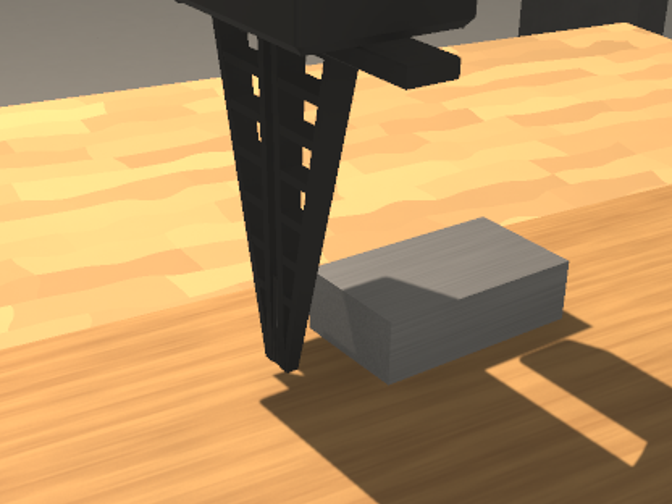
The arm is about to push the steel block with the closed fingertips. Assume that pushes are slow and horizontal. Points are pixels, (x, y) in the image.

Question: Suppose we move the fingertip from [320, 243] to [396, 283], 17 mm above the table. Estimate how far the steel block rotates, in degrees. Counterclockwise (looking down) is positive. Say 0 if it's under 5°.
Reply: 19
